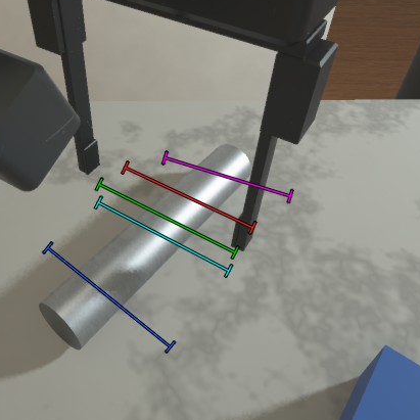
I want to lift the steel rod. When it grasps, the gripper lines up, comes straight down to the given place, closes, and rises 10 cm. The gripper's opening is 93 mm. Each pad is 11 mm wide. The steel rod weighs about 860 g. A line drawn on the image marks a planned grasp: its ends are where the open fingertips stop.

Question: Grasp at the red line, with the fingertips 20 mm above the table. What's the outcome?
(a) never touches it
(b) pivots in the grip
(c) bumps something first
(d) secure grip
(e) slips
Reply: e
